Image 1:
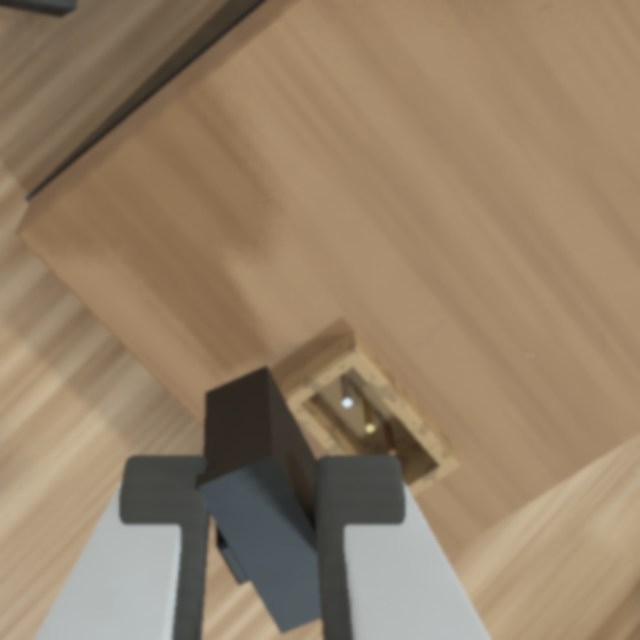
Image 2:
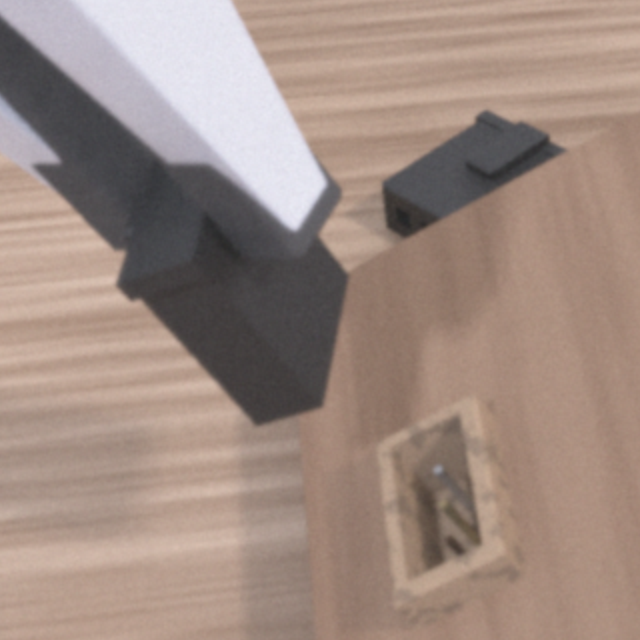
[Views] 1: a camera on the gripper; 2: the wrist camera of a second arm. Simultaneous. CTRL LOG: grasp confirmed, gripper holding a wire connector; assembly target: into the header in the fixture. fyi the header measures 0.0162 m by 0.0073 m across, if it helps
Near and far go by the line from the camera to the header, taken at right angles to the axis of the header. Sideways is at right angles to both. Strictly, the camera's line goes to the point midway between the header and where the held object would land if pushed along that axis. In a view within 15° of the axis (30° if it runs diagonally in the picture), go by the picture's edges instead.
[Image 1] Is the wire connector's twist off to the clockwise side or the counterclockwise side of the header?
clockwise
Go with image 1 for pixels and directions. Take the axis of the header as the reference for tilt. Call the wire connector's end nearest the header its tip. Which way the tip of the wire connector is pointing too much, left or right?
It points too much to the left.
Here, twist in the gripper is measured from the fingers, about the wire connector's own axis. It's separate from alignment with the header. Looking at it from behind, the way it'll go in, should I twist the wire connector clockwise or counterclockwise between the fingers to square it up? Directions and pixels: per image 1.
clockwise
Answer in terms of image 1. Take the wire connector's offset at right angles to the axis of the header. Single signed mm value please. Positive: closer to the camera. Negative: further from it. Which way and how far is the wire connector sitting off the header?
7.0
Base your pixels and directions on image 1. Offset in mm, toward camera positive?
7.0 mm
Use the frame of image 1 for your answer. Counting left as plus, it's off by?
10.7 mm
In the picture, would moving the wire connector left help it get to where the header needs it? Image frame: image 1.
No
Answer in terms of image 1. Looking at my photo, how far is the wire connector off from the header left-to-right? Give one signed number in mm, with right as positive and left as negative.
-10.7 mm
